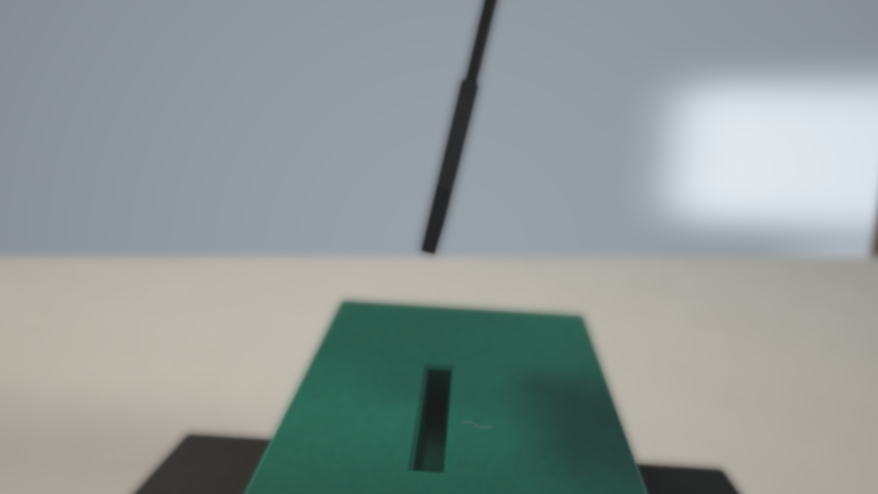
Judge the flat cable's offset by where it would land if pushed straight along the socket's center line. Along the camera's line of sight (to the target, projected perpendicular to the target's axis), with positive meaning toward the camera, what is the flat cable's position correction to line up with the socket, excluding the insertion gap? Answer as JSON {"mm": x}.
{"mm": 2.8}

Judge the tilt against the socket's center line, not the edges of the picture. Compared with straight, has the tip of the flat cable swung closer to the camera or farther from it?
closer

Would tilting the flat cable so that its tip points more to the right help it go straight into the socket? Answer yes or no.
yes

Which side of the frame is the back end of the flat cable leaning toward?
Right

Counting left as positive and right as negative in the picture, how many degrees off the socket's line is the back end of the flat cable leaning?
-11°
